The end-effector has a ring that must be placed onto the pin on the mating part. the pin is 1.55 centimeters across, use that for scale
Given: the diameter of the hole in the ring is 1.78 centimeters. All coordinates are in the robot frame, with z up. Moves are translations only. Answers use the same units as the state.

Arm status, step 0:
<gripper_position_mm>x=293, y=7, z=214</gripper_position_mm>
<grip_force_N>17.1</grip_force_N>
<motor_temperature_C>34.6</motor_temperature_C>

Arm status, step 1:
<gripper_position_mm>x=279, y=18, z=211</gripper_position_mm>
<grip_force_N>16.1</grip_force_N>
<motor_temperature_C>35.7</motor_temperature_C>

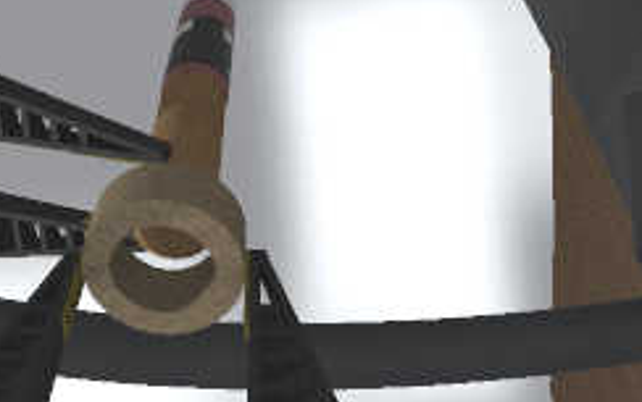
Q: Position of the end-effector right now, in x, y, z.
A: x=279, y=18, z=211

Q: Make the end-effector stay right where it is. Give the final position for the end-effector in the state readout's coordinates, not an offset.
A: x=279, y=18, z=211

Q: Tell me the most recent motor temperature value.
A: 35.7 C

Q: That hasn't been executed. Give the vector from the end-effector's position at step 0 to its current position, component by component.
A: x=-14, y=11, z=-3
